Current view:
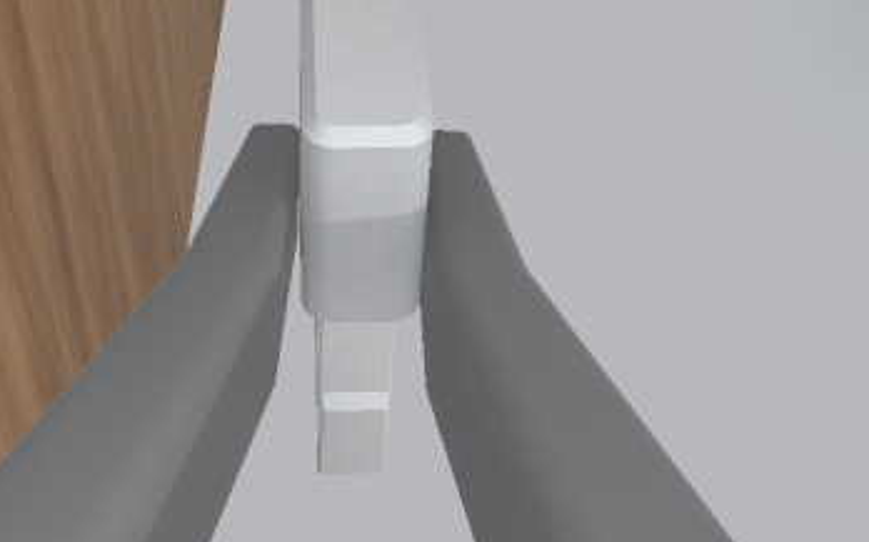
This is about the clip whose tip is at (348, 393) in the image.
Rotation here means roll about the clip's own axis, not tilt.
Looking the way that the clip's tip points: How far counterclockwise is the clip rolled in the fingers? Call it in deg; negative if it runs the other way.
+4.3

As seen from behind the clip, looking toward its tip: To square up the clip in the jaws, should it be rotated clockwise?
yes
